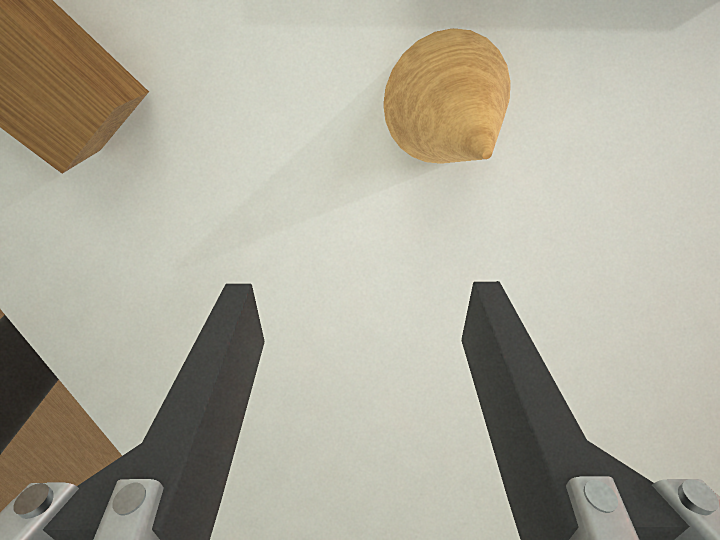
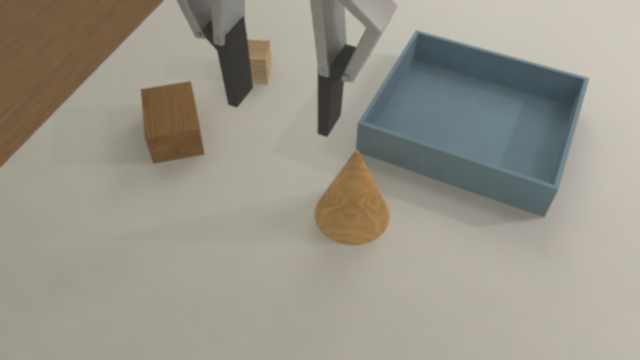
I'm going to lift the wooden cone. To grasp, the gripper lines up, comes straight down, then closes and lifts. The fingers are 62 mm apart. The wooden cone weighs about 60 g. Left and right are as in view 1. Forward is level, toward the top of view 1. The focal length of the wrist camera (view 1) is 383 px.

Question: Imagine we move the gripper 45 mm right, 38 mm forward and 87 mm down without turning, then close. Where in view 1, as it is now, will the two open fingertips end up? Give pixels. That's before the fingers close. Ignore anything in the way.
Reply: (394, 108) and (540, 107)

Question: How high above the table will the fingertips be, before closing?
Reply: 46 mm

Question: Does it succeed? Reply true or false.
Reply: true

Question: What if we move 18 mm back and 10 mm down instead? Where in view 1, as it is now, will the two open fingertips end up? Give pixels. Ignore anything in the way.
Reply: (273, 334) and (451, 332)

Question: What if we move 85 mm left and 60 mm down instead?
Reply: (88, 218) and (234, 217)
